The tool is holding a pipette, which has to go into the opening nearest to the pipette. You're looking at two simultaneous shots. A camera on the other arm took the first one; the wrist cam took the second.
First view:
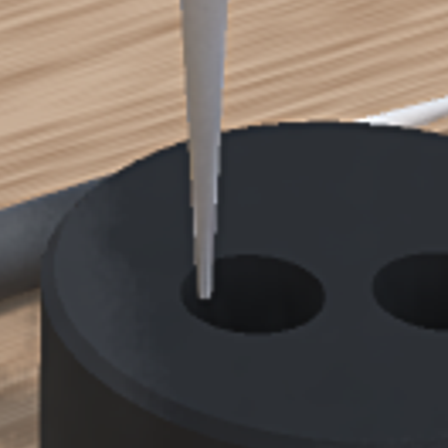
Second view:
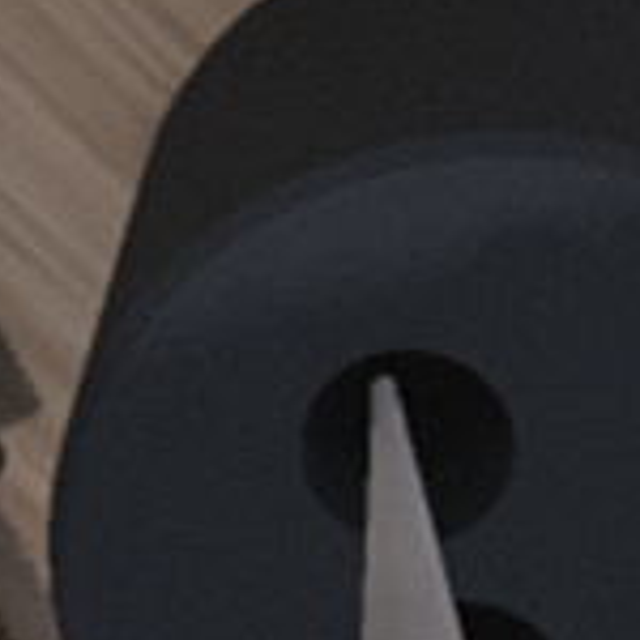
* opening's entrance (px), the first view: [252, 293]
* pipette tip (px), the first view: [204, 295]
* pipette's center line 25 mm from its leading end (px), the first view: [204, 58]
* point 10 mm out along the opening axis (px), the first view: [257, 205]
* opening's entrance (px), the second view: [408, 448]
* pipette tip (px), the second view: [383, 386]
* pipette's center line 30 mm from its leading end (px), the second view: [404, 577]
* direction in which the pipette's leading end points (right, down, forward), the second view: [-0.08, -0.35, 0.93]
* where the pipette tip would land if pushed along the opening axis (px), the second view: [384, 384]
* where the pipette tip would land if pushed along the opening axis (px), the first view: [204, 297]
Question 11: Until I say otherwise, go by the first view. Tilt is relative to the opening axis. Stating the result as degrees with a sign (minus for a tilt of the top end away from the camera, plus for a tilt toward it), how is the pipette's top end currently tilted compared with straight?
-4°
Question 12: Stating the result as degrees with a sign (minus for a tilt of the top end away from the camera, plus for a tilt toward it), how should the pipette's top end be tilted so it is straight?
+4°
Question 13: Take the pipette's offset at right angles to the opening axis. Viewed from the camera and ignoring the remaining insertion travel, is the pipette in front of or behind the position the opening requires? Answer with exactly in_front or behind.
in_front
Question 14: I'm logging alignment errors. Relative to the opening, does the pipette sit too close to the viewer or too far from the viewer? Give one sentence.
It sits too close to the viewer.
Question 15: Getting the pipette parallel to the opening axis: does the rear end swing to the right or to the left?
right
